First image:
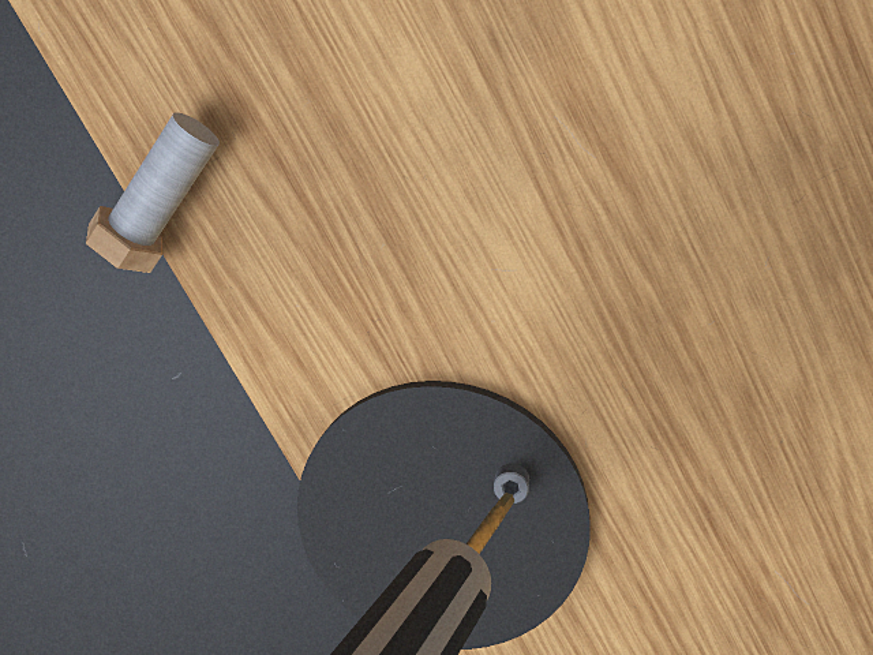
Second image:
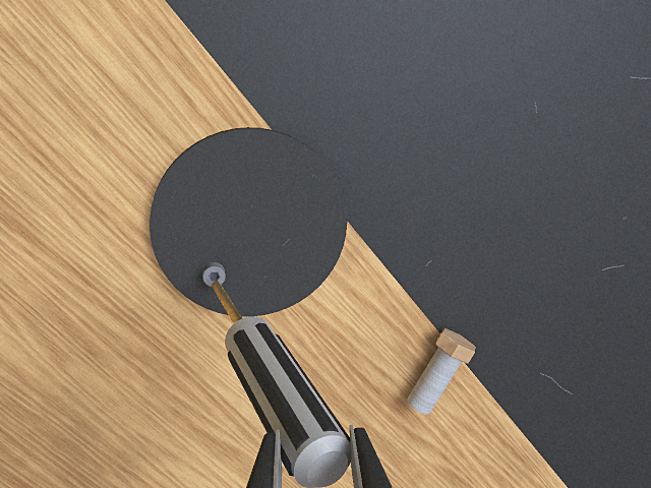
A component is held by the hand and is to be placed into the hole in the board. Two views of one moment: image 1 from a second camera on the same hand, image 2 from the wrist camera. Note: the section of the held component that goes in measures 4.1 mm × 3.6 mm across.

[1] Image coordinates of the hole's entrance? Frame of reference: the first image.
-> (511, 488)
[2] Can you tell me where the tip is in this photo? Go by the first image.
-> (508, 498)
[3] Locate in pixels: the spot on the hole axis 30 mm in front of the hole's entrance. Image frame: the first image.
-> (503, 543)
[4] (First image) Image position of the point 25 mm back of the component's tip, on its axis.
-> (482, 534)
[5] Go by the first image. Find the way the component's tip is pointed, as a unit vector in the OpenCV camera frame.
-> [0.34, -0.18, 0.92]
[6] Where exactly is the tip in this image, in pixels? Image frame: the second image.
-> (215, 284)
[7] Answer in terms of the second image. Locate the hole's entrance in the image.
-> (214, 277)
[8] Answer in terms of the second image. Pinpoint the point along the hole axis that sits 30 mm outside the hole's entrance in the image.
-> (216, 304)
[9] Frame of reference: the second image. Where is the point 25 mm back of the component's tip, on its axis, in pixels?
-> (231, 309)
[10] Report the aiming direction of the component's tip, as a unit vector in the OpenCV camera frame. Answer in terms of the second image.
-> [-0.41, -0.37, 0.84]
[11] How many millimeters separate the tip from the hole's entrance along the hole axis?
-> 7 mm
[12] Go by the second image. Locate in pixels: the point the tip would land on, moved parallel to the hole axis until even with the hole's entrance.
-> (215, 278)
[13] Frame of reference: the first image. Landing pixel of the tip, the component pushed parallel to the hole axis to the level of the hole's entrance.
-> (509, 486)
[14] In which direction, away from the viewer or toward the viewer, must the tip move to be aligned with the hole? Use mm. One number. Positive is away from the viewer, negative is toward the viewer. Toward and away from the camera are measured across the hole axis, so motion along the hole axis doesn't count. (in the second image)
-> -1
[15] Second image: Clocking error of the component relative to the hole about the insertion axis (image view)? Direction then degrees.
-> CCW 10 deg
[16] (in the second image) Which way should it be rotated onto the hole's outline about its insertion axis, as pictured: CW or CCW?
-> CW
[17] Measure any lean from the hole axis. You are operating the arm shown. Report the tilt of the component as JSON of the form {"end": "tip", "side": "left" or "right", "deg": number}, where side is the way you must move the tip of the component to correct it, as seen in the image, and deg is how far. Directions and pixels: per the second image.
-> {"end": "tip", "side": "right", "deg": 12}
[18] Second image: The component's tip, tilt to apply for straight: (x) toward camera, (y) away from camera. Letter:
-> y
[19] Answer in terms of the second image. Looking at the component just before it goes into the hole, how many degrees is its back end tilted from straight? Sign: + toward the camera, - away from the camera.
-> -4°
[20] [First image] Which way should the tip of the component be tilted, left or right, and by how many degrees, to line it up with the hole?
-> Left, 12 degrees
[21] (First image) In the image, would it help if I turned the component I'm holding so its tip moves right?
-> No
